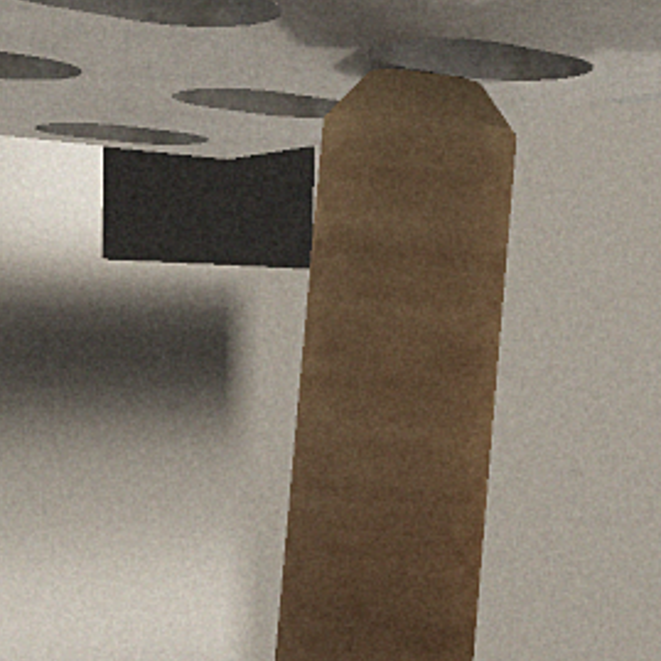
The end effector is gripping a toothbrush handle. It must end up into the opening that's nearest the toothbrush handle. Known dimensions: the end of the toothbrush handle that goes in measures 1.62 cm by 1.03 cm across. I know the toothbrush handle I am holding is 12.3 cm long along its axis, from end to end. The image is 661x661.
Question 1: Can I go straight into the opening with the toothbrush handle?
No. Tilt the toothbrush handle's tail end 4 degrees right and 3 degrees away from the camera, pivoting on its leading end. Roll it 33 degrees clockwise, as seen from its tail end. Move the toothbrush handle 4.7 mm right and 6.6 mm toward the camera. Then guide it straight in.
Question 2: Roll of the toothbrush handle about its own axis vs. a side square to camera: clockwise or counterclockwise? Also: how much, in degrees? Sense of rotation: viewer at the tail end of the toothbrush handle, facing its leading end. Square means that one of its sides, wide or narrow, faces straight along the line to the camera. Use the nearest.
3 degrees clockwise
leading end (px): [425, 81]
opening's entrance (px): [483, 61]
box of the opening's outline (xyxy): [368, 38, 593, 80]
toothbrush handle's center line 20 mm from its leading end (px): [404, 317]
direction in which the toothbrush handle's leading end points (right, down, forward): [0.08, -1.00, 0.05]
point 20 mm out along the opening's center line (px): [479, 312]
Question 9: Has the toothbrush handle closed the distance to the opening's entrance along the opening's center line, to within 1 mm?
yes
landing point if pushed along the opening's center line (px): [425, 74]
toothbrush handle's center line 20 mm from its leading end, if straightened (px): [422, 319]
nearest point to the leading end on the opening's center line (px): [483, 68]
